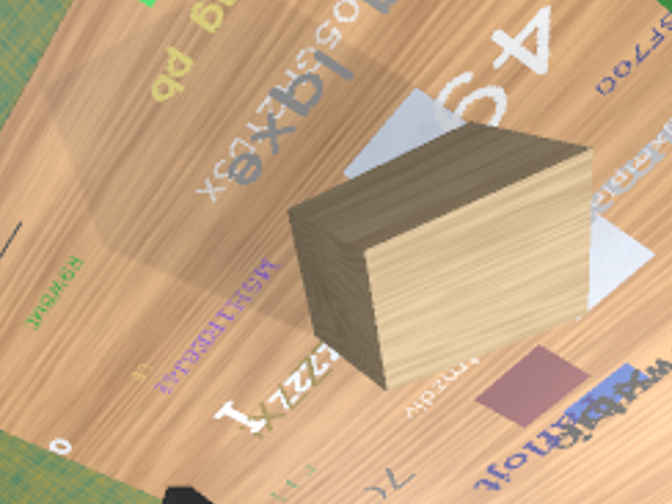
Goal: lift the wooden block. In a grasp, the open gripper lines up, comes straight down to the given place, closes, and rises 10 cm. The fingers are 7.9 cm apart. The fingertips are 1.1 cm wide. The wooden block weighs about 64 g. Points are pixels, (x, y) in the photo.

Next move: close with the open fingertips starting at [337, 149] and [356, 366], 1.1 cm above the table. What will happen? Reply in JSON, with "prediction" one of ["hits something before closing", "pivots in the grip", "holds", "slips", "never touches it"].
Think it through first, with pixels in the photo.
Way in: clear.
The fingers overlap it by 2.8 cm from their tips.
Width at the pads: 5.1 cm
Once gripped, the pads press on it head-on.
Weight: about 64 g
Center of mass: [428, 258], 1.8 cm horizontally from the middle of where it's gripped
The pads can hold that.
Answer: {"prediction": "holds"}
